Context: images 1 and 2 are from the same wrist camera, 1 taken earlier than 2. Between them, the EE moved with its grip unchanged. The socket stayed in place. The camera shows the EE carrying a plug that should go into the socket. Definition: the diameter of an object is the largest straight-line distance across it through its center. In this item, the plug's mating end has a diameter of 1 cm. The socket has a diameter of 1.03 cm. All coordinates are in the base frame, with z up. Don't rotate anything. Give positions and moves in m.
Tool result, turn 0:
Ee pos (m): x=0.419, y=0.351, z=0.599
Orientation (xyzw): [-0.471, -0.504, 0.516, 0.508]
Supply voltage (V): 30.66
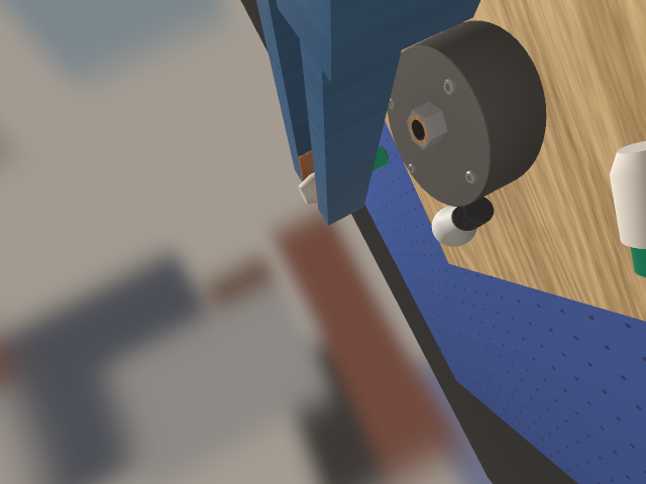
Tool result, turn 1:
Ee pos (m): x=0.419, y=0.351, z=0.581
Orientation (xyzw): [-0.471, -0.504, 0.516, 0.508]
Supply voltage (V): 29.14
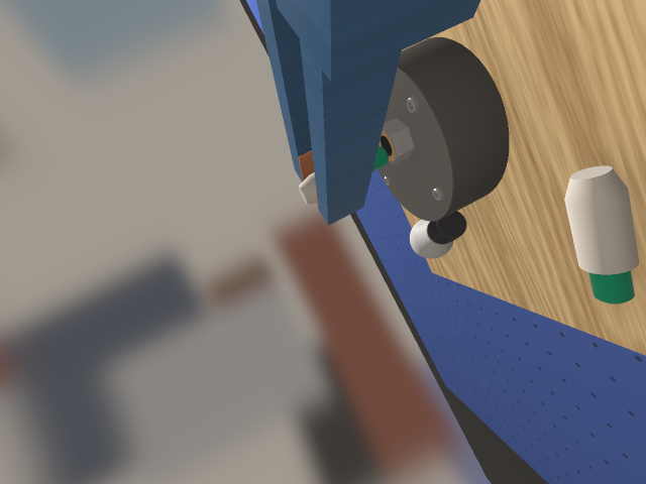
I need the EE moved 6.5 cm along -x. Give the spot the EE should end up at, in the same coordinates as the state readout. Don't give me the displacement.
x=0.354, y=0.351, z=0.581
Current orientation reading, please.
[-0.471, -0.504, 0.516, 0.508]
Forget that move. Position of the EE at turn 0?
x=0.419, y=0.351, z=0.599
